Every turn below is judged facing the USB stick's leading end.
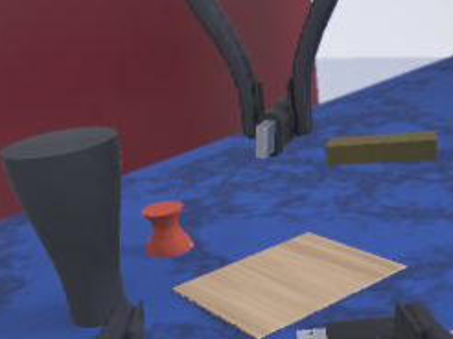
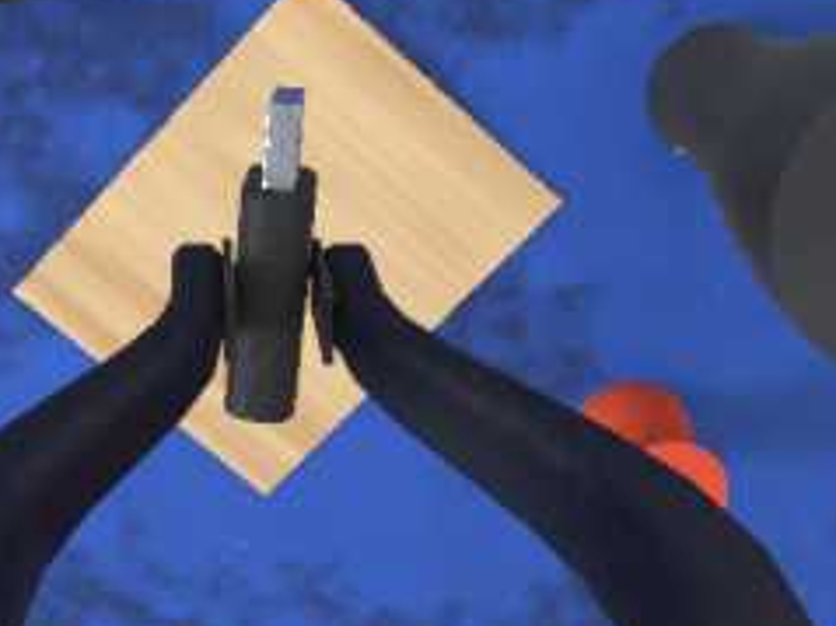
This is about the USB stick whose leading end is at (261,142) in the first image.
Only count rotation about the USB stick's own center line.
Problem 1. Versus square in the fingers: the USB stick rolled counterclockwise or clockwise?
clockwise

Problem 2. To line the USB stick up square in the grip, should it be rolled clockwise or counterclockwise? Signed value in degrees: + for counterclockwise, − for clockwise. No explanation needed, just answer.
8
